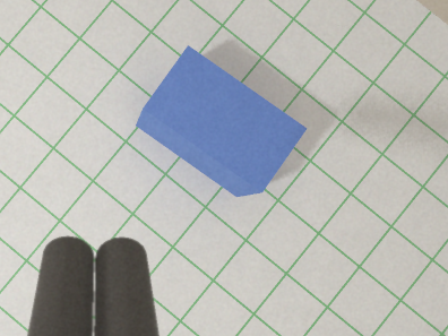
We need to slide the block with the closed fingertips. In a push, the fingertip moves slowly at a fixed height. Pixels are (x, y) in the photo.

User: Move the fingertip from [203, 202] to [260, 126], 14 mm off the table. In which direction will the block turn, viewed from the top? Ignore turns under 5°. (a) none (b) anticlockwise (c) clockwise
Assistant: b
